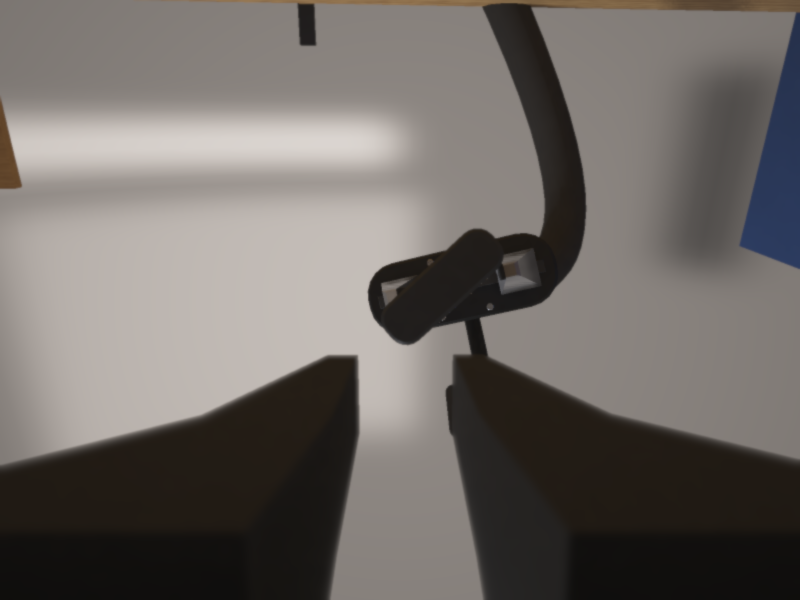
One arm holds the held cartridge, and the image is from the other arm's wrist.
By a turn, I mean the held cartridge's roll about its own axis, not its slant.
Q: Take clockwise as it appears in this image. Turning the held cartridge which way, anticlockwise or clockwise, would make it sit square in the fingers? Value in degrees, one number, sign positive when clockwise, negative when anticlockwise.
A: 29.8

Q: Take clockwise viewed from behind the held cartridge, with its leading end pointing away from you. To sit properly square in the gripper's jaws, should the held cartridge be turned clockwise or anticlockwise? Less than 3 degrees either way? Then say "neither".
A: anticlockwise

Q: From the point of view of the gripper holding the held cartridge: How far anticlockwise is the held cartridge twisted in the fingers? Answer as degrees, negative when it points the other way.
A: -29.8
